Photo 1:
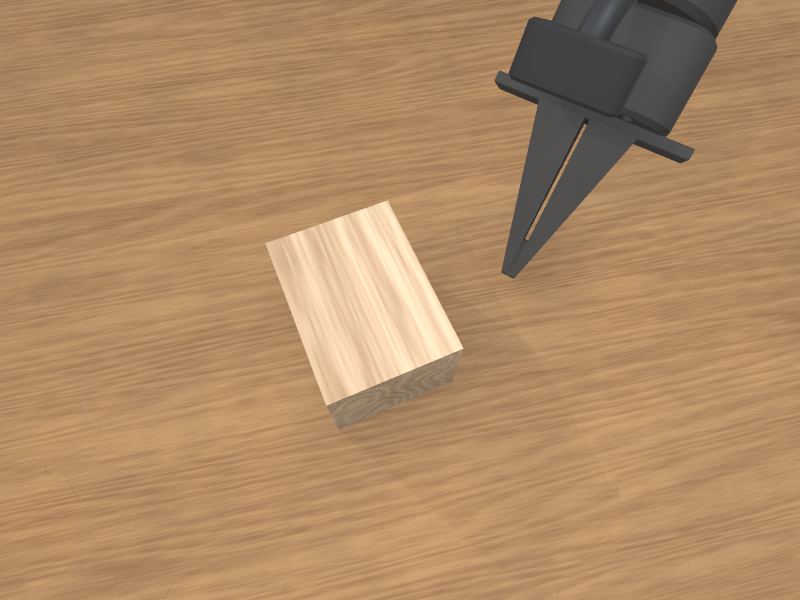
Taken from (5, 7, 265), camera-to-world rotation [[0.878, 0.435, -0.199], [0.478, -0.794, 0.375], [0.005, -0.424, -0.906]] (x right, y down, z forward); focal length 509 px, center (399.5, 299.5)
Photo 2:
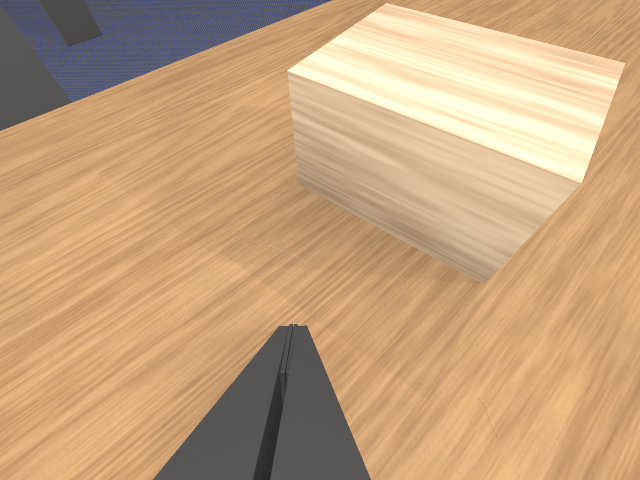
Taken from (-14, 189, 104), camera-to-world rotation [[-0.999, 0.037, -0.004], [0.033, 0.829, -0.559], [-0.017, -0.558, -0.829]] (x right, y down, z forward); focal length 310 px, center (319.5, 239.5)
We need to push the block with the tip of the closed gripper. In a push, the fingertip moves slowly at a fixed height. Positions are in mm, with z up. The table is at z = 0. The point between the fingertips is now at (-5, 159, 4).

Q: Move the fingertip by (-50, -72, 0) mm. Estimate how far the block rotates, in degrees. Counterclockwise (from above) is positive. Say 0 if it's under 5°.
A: -7

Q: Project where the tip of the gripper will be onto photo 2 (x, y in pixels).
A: (406, 173)

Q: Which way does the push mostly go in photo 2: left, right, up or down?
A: up
